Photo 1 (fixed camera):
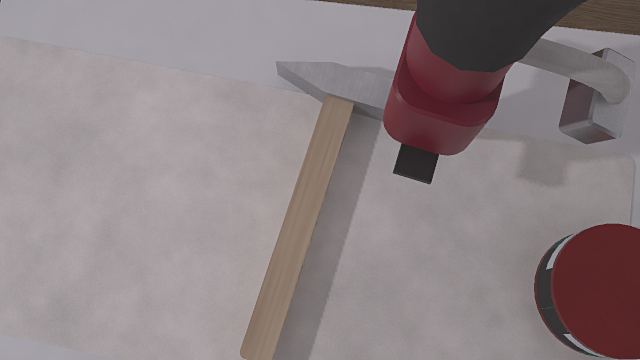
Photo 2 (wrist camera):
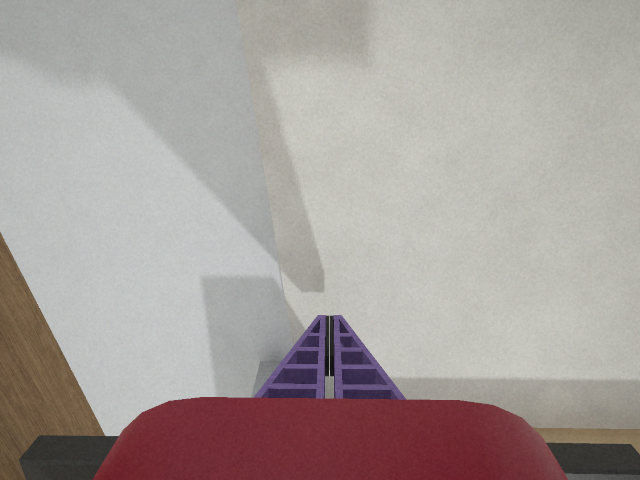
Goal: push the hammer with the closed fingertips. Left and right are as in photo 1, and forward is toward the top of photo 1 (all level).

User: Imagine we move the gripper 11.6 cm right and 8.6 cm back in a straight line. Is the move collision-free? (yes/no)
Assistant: no
